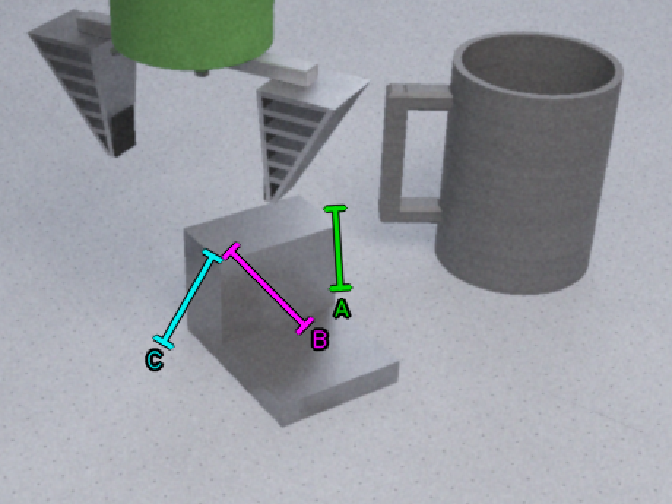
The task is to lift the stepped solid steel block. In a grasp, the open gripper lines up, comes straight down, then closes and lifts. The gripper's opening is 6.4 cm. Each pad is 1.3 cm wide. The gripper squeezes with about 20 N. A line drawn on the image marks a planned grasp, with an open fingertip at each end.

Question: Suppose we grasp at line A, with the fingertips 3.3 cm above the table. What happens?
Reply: It slips out as the fingers close.
